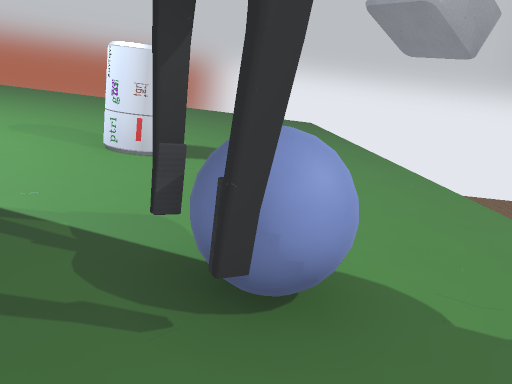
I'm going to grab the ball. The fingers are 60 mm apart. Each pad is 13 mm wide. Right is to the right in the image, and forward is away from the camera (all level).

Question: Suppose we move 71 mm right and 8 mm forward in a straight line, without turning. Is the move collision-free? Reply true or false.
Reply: false
